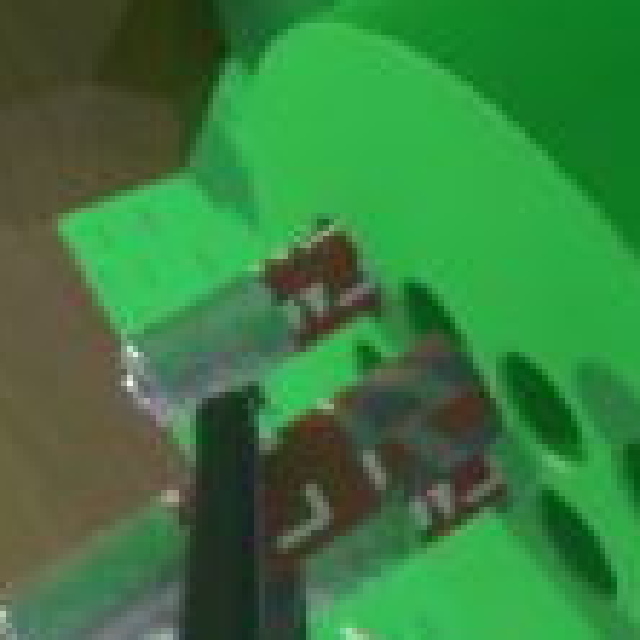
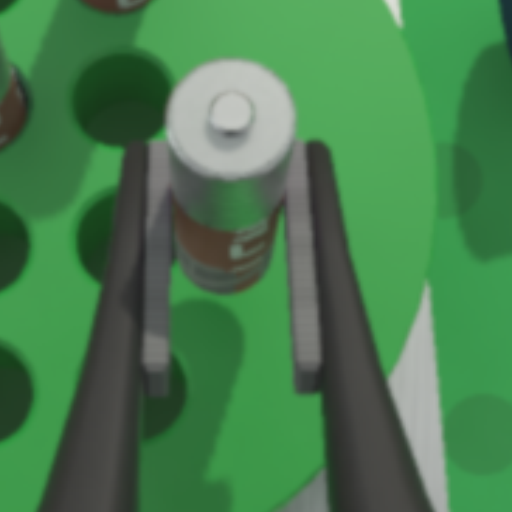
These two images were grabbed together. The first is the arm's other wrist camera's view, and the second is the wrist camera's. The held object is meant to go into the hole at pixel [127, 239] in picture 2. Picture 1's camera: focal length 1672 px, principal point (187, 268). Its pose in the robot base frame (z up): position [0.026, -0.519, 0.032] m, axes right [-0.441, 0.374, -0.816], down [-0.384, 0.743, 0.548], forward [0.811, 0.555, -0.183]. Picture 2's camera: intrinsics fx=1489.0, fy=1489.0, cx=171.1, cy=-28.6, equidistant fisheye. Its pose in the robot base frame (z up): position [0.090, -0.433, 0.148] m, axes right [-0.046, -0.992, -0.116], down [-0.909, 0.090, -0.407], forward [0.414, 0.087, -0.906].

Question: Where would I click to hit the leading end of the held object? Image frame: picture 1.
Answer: (467, 386)

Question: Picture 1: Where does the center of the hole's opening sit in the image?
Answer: (540, 413)

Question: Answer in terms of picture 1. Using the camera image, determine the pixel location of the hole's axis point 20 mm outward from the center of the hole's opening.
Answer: (360, 524)

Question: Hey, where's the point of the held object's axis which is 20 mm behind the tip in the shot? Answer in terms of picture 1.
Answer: (271, 504)

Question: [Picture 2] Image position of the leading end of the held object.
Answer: (224, 248)

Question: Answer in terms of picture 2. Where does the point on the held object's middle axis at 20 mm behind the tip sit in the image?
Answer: (227, 198)

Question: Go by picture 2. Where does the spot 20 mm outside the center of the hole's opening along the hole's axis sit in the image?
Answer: (117, 191)

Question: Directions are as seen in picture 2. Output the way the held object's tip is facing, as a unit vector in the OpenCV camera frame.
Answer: [0.02, 0.41, 0.91]

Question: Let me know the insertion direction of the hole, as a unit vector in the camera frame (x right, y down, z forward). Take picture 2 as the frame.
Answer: [0.02, 0.41, 0.91]

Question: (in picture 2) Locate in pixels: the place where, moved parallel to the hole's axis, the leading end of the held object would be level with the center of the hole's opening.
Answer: (223, 265)

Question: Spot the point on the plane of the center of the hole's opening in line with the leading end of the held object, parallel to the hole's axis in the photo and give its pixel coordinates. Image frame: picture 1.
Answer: (543, 340)

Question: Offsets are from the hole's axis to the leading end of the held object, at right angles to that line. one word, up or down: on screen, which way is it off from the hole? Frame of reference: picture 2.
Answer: down

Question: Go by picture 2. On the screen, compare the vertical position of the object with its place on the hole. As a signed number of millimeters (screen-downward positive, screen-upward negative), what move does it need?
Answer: -3 mm

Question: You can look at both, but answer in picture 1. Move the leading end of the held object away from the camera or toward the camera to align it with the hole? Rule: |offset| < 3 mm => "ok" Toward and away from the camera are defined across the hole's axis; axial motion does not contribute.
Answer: away

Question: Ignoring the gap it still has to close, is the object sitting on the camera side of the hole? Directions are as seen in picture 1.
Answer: Yes

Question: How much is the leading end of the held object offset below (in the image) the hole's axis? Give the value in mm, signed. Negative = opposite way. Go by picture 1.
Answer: -5

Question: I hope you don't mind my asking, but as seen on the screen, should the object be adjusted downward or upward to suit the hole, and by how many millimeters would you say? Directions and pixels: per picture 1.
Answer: Downward, 5 mm
